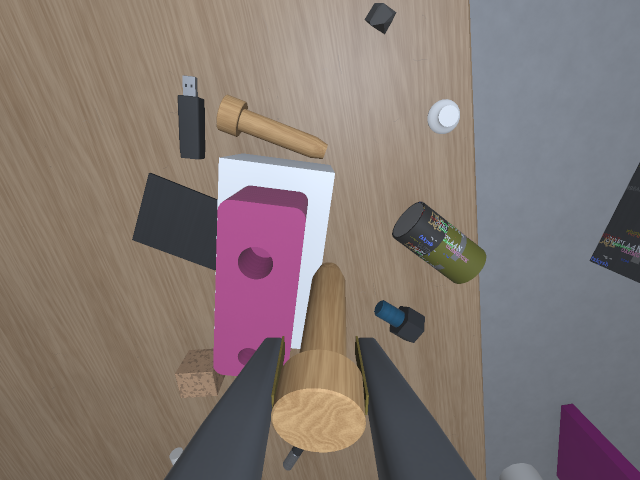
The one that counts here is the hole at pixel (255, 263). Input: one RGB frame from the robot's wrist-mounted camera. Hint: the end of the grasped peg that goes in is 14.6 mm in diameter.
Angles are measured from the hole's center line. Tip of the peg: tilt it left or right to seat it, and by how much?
Left by 3°

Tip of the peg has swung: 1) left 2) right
2

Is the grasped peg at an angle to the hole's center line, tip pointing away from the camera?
no

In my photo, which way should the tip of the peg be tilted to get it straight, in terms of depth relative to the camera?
Away from the camera

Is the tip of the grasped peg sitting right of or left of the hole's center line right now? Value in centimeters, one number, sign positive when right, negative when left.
3.38
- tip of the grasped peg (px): x=329, y=272
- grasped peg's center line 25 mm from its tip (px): x=326, y=305
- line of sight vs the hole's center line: 25 degrees
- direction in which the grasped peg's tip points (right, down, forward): [0.07, -0.42, 0.91]
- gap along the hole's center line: 0.09 cm
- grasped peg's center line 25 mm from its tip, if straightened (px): x=332, y=298
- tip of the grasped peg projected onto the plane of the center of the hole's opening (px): x=329, y=271
